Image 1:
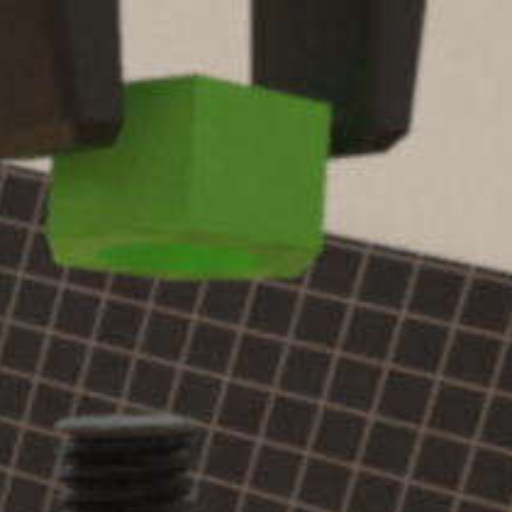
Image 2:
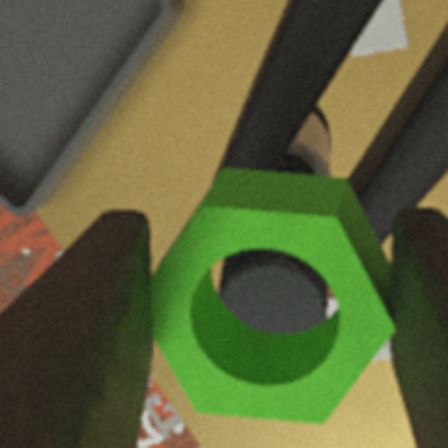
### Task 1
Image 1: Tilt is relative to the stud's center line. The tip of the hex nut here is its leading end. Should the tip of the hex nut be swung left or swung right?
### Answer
It should be swung right.
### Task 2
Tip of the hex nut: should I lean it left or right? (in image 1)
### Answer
Right.
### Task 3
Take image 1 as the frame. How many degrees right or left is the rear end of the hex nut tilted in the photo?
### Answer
3° right.
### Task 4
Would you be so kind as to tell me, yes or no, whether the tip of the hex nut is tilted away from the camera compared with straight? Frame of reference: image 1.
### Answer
No
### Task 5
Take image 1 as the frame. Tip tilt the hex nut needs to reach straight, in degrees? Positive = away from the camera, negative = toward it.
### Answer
+7°
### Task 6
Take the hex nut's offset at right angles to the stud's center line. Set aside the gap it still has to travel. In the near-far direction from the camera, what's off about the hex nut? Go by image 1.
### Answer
It's too near the camera.
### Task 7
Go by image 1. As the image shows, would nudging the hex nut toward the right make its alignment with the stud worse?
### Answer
Yes
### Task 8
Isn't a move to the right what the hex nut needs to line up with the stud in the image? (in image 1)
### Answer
No
